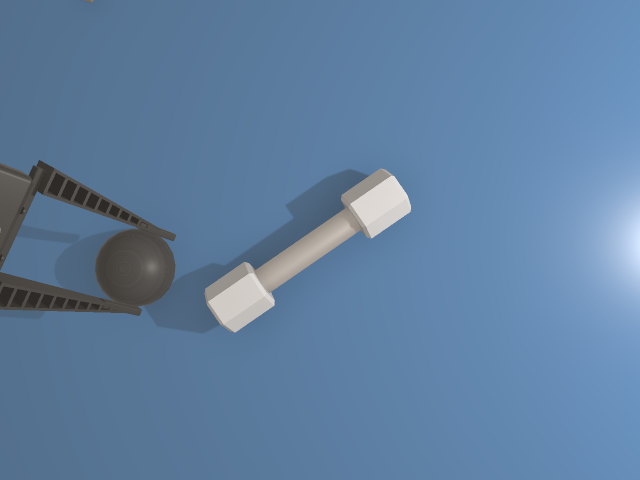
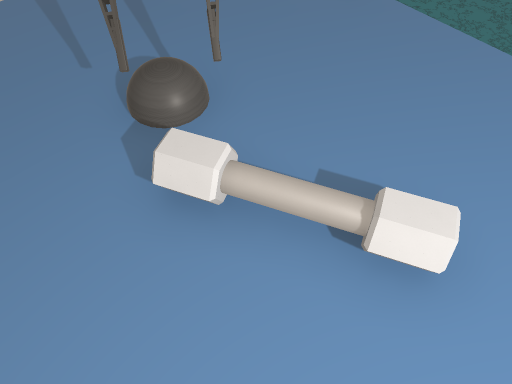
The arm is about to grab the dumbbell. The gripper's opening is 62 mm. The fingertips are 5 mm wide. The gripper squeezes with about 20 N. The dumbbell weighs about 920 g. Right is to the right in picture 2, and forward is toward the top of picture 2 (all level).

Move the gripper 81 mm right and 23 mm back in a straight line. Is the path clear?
Yes
